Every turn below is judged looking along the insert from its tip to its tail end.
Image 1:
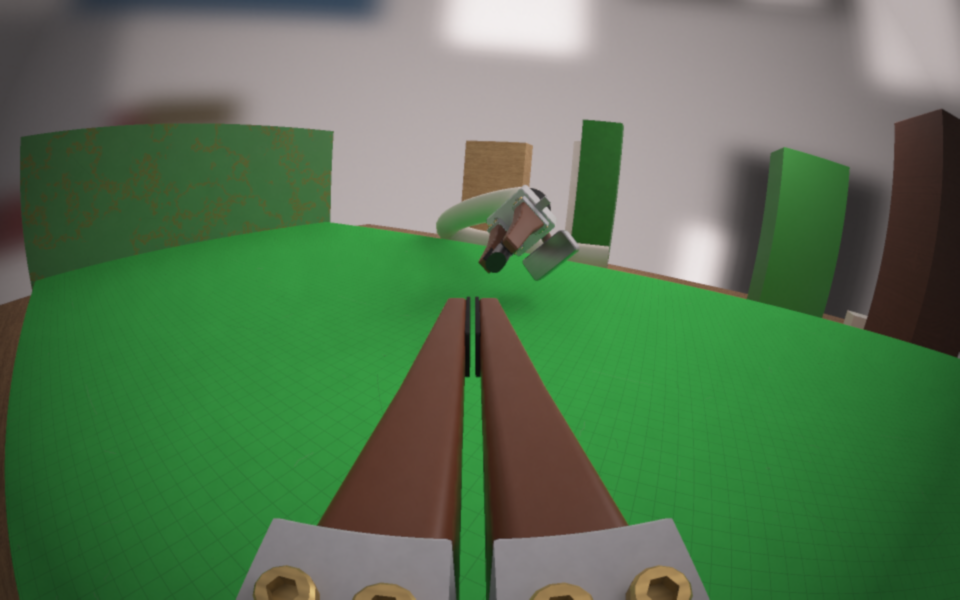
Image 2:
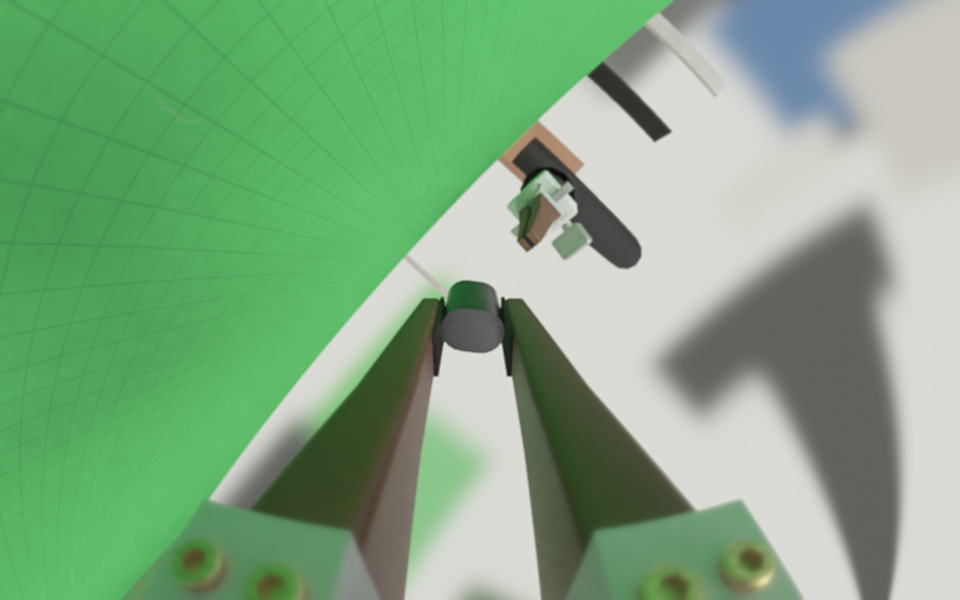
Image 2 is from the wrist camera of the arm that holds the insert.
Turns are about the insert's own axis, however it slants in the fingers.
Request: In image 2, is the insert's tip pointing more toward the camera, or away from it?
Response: away

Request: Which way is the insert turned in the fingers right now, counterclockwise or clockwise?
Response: counterclockwise
